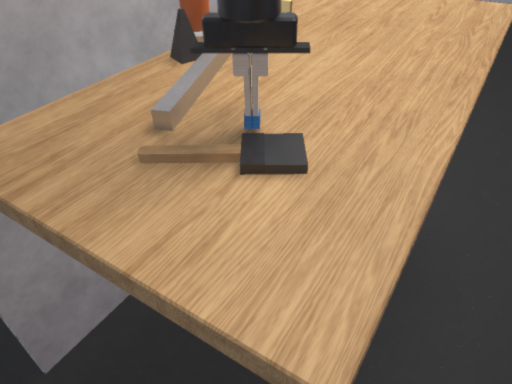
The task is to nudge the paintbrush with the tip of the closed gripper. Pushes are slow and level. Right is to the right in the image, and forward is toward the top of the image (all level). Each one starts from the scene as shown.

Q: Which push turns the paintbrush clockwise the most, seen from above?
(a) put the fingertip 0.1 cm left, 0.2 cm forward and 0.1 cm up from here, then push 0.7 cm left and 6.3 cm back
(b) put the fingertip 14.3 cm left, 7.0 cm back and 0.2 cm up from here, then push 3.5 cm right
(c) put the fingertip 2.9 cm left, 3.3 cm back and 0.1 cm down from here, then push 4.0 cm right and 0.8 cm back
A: (c)
